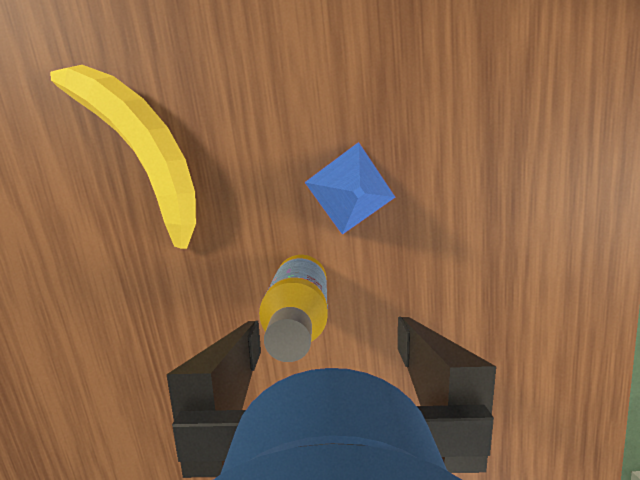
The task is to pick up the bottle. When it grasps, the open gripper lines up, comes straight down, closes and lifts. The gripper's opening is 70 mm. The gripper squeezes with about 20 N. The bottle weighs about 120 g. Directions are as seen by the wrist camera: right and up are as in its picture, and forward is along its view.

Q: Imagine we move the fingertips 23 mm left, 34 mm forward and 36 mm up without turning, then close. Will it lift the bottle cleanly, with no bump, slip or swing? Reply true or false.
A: false

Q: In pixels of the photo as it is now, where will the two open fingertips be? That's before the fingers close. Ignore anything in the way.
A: (235, 260) and (346, 257)
